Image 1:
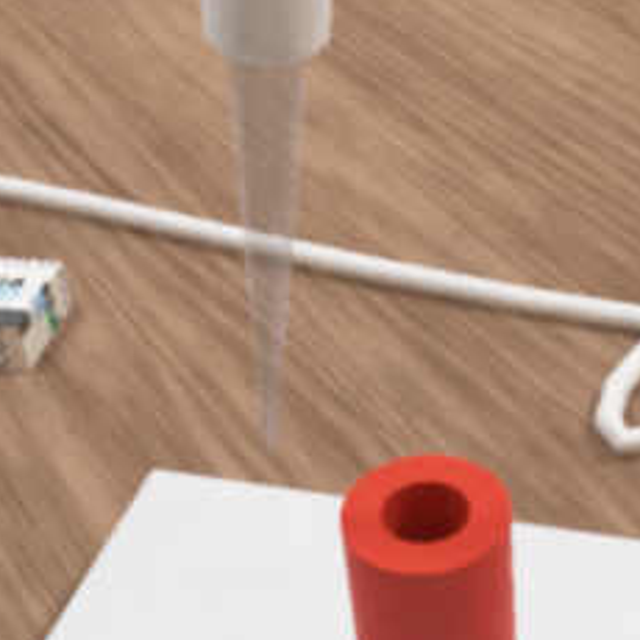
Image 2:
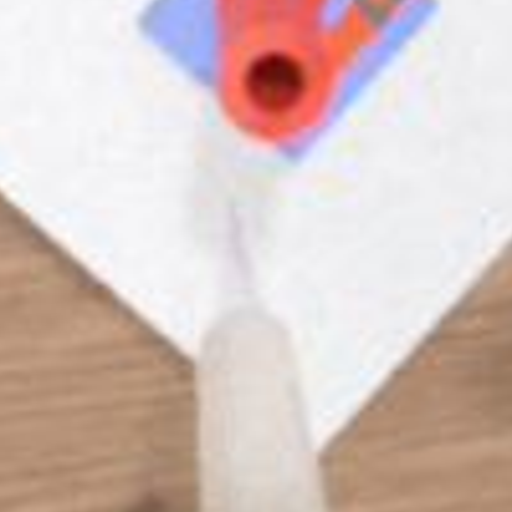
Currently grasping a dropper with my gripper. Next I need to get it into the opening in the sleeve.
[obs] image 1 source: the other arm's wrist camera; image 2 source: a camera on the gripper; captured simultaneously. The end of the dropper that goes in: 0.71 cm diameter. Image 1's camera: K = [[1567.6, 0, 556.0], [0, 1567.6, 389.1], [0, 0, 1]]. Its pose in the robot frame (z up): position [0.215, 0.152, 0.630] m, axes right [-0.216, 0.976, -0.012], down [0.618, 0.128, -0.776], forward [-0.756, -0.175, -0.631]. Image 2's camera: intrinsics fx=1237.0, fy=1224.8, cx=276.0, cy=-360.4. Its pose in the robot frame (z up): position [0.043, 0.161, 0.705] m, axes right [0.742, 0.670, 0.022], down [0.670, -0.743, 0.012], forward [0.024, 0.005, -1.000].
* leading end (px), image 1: [270, 445]
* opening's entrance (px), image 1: [425, 511]
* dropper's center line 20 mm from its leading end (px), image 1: [268, 292]
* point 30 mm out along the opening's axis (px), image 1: [405, 290]
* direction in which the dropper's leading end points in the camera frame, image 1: [-0.11, 0.77, 0.63]
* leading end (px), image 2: [228, 201]
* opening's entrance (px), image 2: [274, 82]
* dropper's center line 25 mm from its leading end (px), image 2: [236, 271]
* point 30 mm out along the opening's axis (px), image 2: [279, 165]
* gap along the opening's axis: 11 mm
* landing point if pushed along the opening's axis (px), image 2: [229, 170]
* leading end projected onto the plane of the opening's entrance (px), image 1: [282, 517]

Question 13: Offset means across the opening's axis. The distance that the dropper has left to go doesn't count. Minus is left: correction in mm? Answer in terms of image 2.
7 mm

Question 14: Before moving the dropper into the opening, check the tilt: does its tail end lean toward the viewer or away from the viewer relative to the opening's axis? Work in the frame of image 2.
toward

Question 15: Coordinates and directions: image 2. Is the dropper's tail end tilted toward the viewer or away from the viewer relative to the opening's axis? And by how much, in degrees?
6 degrees toward

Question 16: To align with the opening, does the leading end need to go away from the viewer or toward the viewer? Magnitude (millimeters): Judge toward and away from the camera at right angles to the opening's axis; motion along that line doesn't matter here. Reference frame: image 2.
14 mm toward

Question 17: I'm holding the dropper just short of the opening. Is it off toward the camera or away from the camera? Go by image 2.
It's off away from the camera.
